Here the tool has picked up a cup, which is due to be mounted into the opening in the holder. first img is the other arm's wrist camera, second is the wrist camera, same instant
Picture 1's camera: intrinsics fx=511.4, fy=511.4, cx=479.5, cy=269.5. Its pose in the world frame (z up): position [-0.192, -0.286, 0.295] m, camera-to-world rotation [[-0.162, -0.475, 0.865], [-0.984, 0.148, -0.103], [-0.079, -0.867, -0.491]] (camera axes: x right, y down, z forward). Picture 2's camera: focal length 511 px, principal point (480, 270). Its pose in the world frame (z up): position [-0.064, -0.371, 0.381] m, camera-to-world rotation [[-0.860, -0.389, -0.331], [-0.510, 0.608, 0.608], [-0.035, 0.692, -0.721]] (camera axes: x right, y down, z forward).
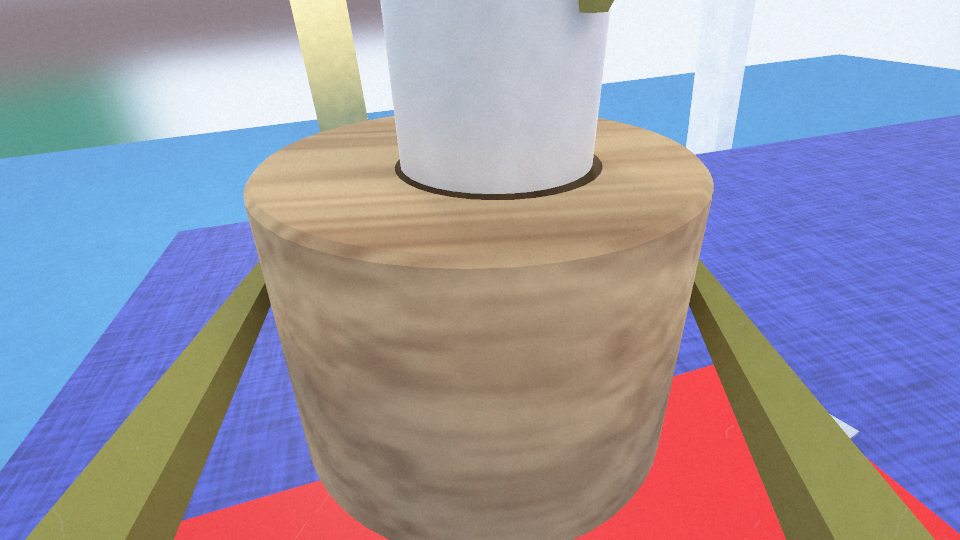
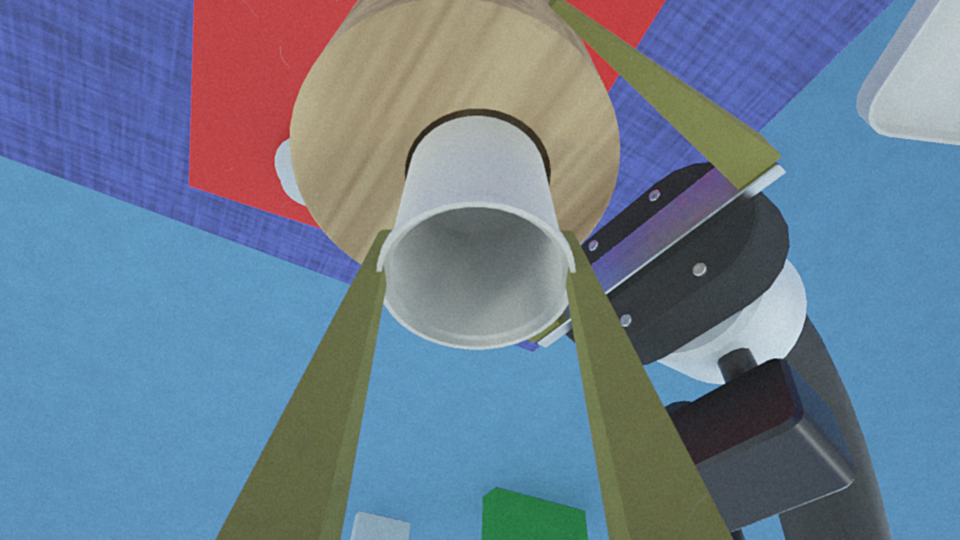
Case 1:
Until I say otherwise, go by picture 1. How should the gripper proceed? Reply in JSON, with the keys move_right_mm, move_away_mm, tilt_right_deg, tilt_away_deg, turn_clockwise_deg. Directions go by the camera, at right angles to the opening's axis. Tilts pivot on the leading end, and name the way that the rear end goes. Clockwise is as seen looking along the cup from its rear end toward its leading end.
{"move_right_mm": 0.4, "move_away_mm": 0.0, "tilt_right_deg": 0, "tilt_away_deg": 0, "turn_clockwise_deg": 0}

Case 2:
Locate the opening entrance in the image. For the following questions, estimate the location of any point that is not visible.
(497, 162)

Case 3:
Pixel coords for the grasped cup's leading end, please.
(495, 159)

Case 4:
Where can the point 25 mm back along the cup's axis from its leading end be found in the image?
(495, 12)

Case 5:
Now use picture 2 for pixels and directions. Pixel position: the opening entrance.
(477, 178)

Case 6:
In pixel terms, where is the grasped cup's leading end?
(476, 180)

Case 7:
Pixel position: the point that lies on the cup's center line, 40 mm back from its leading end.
(476, 281)

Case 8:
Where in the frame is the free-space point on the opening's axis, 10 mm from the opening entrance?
(477, 199)

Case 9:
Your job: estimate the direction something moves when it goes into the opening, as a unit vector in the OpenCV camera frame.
[0.00, -0.66, 0.75]

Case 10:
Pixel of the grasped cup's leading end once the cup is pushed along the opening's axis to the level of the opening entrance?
(476, 179)

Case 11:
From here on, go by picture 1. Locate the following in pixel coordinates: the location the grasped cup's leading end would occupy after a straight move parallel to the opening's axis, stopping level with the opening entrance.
(495, 162)
